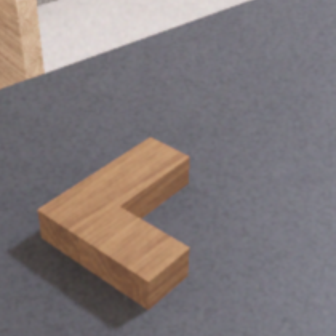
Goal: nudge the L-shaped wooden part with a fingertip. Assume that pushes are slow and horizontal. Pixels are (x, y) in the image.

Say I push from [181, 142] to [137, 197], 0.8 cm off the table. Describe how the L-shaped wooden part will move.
It slides along with almost no turn.
